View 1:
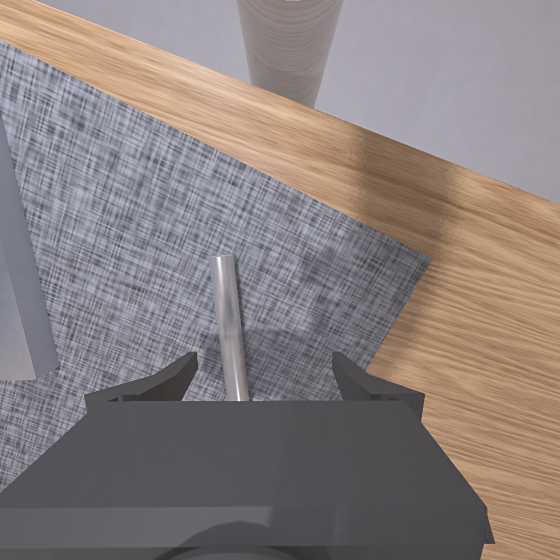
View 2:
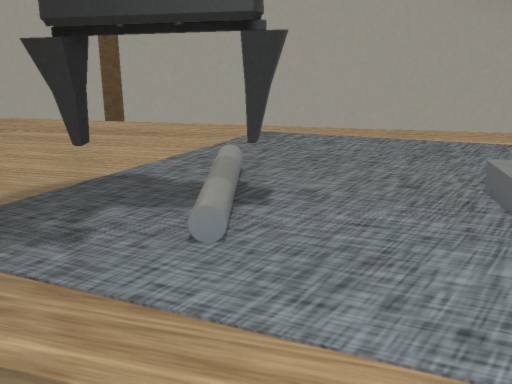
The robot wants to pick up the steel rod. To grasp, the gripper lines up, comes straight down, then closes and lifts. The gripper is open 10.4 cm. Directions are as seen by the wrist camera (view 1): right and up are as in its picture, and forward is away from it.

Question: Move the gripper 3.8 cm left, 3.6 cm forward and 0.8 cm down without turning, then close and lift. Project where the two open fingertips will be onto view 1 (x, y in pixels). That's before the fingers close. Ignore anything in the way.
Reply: [172, 354] and [283, 354]

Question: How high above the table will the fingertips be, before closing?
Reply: 0.6 cm

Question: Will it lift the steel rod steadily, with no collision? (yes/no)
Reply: yes

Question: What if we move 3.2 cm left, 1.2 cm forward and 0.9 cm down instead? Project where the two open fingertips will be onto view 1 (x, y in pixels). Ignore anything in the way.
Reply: [163, 365] and [289, 365]

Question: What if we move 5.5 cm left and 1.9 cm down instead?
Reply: [126, 384] and [261, 383]

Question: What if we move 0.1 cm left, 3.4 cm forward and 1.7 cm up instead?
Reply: [210, 328] and [321, 328]

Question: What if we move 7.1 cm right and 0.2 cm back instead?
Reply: [289, 360] and [425, 360]

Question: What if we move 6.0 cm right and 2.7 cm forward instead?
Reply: [275, 348] and [391, 348]
